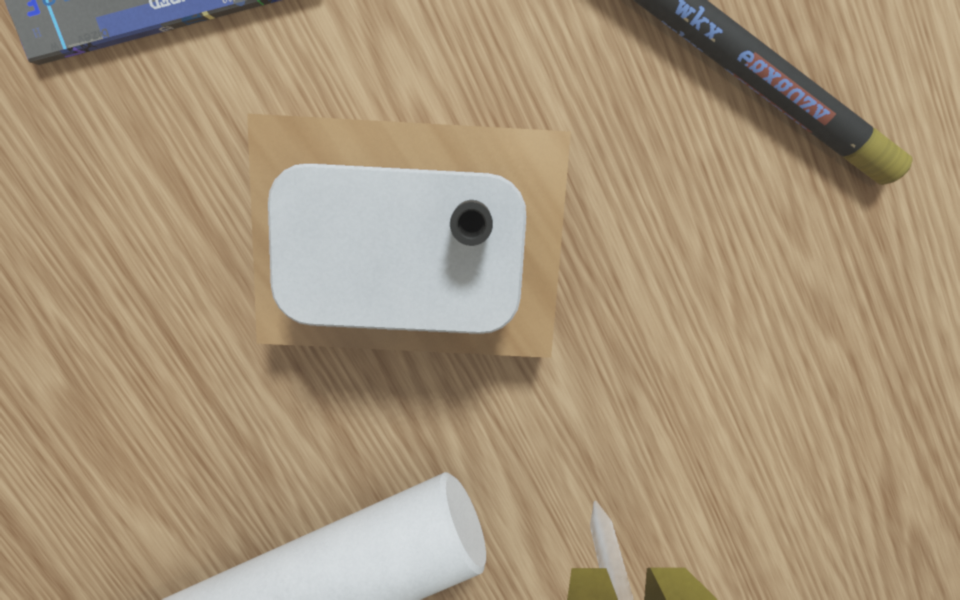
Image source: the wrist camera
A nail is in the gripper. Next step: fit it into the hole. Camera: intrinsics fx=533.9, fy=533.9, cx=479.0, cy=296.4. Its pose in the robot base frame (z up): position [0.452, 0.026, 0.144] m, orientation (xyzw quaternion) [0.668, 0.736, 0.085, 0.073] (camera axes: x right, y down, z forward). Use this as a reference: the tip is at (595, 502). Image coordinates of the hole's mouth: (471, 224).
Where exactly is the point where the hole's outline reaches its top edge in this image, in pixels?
(471, 210)
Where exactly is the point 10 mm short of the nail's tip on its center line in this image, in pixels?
(610, 562)
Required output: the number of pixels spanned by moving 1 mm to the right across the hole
5.3
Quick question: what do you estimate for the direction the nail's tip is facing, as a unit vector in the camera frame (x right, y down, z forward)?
[0.03, -0.32, 0.95]
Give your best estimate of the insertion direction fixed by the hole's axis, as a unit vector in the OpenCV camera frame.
[-0.01, -0.22, 0.98]
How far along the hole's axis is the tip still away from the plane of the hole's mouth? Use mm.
Hard to tell from nearly end-on: probably 34 to 45 mm. A look from the side would help.
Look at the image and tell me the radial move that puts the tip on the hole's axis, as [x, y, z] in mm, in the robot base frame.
[-31.0, -19.6, 0.0]
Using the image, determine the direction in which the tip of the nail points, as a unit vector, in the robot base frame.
[-0.10, 0.03, -0.99]
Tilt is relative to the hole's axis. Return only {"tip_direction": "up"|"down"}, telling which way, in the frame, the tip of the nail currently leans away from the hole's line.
{"tip_direction": "up"}
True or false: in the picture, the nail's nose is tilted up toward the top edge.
True
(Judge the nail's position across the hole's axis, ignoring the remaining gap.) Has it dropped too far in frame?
Yes
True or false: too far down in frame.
True
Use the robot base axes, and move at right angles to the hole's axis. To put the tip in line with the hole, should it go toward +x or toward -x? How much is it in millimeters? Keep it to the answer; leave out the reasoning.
-x, 31.0 mm
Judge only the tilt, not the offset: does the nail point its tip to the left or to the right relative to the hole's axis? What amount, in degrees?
Right, 2°
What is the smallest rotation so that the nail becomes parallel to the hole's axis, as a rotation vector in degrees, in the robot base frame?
[-2, -6, 0]
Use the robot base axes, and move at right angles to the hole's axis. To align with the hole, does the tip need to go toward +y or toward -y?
-y
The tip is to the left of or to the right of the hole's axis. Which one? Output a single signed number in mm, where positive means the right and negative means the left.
16.5
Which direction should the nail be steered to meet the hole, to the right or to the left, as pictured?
It should be steered to the left.
